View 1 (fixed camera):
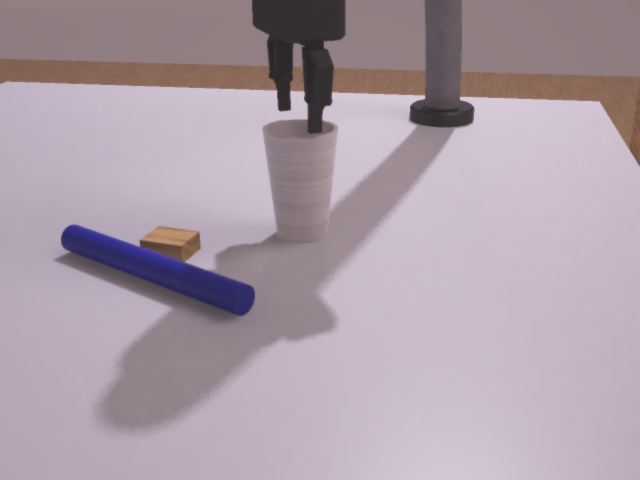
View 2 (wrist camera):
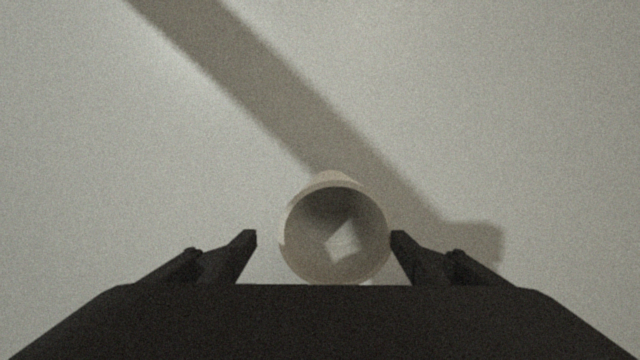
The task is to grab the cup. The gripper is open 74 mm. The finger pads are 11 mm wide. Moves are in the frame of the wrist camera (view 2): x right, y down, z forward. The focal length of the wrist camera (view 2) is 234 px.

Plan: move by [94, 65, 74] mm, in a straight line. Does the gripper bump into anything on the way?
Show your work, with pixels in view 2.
Path of the gripper's tip: [323, 238] to [430, 292]
Height above the table: 106 mm to 45 mm
After 16 mm, a finger hits the cup at [278, 242].
Answer: Yes.

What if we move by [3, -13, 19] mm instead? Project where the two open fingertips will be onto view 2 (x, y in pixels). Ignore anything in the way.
[269, 210] and [385, 211]

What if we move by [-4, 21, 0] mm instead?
[249, 276] and [382, 277]

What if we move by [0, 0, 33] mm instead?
[269, 226] and [375, 227]

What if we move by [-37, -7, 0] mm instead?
[191, 224] and [324, 225]

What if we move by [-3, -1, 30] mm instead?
[264, 226] and [372, 227]

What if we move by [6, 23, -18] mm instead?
[258, 296] and [414, 297]

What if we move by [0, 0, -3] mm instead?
[255, 239] and [392, 240]

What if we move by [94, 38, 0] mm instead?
[426, 307] and [561, 308]
